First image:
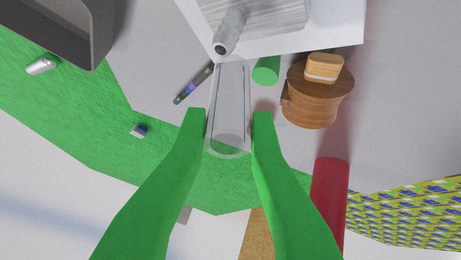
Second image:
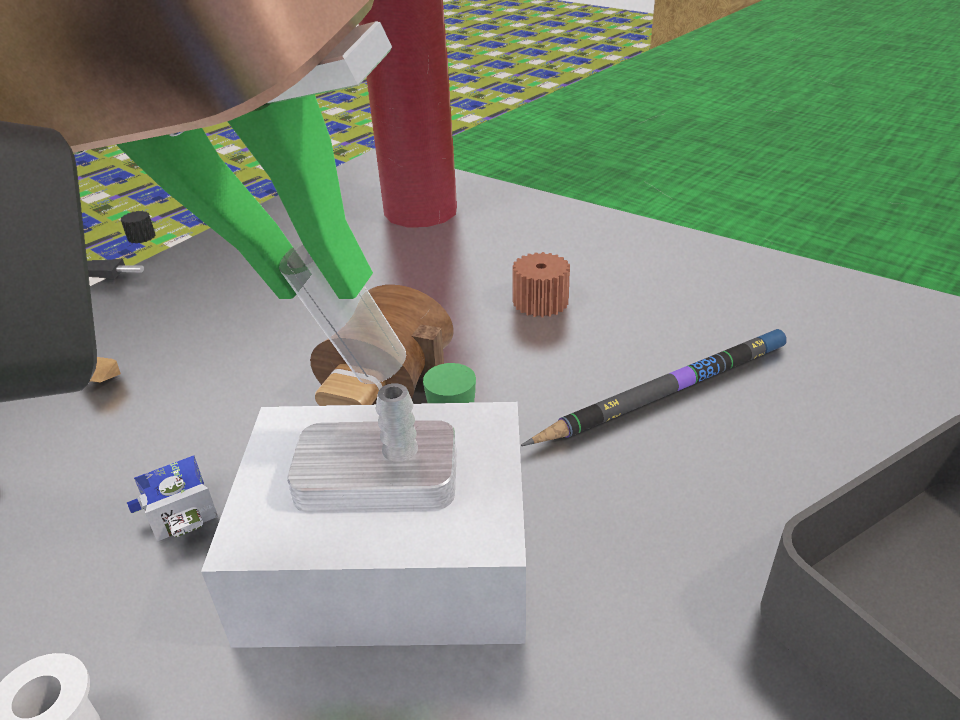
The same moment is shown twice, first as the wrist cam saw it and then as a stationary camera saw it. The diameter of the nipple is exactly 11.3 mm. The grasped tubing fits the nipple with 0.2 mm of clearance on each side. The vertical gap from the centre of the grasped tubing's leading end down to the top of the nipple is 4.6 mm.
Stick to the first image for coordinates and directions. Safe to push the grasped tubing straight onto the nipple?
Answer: No. Swing the grasped tubing's back end 10.1° left and 18.8° farther from the camera, pivoting on its leading end. Shift the grasped tubing 8.4 mm left and 3.3 mm closer to the camera. Then push it straight on.
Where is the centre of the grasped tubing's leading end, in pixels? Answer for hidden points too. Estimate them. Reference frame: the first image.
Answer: (232, 70)
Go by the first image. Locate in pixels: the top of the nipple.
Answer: (220, 50)
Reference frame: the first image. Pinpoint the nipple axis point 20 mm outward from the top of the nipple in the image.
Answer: (204, 84)
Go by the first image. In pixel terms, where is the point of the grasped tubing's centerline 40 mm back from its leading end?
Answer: (227, 137)
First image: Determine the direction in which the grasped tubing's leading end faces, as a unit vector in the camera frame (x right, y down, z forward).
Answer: [0.04, -0.75, 0.66]
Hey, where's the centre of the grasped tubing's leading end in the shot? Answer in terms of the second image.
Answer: (381, 363)
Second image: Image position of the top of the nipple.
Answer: (392, 392)
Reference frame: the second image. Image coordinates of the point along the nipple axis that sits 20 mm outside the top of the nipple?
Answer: (385, 337)
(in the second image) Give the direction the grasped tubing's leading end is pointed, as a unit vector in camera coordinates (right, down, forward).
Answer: [0.38, 0.68, 0.63]
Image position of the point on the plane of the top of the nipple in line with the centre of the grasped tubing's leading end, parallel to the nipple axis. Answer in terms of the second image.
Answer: (383, 375)
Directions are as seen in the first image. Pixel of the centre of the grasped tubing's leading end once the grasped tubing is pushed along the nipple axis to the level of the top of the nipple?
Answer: (235, 63)
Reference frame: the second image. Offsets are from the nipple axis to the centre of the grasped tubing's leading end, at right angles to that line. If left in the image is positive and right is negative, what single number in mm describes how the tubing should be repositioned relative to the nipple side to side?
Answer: -2.1 mm
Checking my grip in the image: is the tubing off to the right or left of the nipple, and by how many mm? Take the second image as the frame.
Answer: Left, 2.1 mm
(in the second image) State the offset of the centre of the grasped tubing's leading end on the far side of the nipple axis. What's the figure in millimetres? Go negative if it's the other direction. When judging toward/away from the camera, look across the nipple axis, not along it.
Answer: 8.7
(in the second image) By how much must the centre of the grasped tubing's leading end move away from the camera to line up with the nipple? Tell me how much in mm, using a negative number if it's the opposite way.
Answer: -8.7
